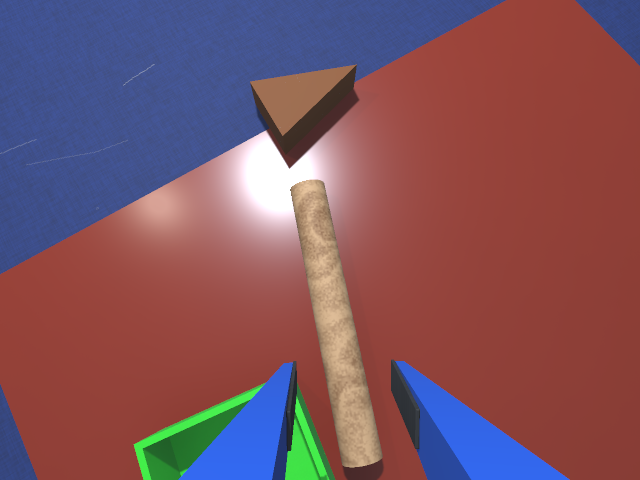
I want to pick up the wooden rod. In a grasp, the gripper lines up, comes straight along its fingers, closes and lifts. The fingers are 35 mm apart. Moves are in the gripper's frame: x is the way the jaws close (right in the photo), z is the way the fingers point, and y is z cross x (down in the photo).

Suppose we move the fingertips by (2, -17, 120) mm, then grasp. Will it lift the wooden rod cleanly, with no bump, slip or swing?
No

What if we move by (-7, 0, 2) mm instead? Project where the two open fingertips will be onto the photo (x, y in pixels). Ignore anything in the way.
(278, 374) and (371, 372)

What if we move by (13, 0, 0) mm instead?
(332, 375) and (426, 374)

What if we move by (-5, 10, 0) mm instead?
(284, 401) and (378, 399)

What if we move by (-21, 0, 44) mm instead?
(256, 338) and (329, 337)
